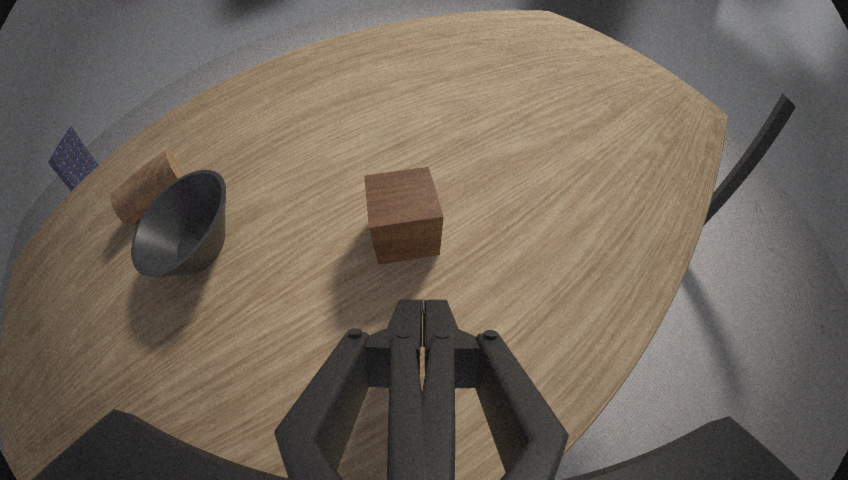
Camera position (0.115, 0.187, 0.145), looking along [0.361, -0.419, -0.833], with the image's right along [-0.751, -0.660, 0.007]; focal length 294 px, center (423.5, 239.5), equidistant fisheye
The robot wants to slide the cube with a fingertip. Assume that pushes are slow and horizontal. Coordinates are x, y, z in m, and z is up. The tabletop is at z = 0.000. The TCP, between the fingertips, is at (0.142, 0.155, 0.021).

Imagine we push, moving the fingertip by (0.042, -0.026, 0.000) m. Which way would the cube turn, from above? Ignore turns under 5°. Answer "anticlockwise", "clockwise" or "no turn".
clockwise

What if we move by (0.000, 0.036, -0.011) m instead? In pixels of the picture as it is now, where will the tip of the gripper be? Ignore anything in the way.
(369, 377)

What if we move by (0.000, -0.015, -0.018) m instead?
(442, 306)
